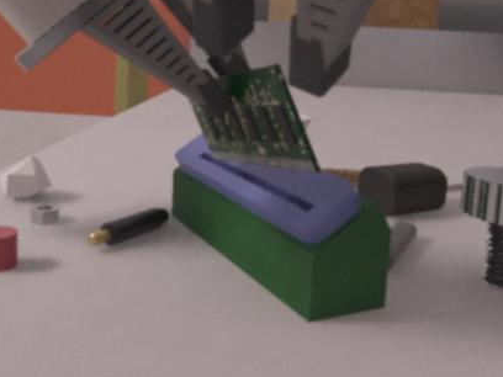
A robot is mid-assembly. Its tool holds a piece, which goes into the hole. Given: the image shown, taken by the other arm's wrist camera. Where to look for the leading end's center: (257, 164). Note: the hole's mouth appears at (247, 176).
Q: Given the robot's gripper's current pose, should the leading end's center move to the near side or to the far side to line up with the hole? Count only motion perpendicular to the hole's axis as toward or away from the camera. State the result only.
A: Far side

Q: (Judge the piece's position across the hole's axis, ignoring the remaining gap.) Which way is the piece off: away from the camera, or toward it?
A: toward

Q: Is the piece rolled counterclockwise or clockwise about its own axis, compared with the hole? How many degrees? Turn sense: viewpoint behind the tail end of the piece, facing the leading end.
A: Clockwise, 1 degree

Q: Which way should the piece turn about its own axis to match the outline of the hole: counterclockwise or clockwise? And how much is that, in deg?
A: Counterclockwise, 1 degree

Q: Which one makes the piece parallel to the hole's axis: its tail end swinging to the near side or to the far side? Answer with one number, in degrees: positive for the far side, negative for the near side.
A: -14

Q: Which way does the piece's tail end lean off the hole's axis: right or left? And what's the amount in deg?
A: Right, 7 degrees

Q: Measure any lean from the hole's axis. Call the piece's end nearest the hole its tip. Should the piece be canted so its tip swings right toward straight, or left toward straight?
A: Right
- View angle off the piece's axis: 78 degrees
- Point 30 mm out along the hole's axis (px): (215, 119)
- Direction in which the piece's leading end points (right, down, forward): [0.37, 0.92, 0.13]

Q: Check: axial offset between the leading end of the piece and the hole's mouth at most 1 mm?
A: No
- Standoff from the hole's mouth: 17.4 mm
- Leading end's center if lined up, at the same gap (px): (229, 144)
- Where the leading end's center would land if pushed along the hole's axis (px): (277, 199)
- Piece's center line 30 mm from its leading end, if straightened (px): (221, 98)
